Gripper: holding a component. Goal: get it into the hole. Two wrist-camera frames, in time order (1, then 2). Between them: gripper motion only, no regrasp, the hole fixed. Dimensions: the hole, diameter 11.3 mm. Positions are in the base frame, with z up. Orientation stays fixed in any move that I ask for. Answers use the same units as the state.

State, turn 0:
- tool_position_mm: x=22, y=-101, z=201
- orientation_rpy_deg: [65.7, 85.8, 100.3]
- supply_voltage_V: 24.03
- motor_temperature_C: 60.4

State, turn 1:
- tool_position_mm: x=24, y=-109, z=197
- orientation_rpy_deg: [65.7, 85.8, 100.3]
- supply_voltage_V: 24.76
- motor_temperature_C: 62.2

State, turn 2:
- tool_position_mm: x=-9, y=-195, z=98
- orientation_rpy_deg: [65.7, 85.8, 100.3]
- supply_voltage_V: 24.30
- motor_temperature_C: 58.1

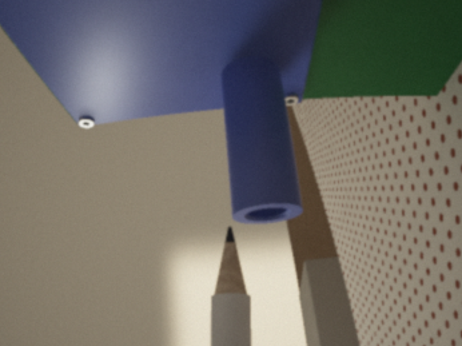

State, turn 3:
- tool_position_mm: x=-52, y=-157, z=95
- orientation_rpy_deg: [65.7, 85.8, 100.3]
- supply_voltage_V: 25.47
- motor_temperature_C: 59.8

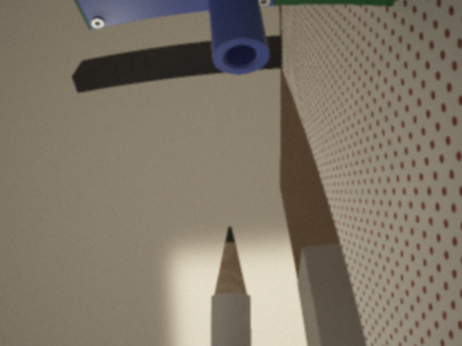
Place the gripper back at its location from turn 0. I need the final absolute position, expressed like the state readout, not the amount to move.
x=22, y=-101, z=201

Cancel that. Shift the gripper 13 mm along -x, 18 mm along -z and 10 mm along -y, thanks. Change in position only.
x=-13, y=-10, z=-18

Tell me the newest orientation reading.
[65.7, 85.8, 100.3]
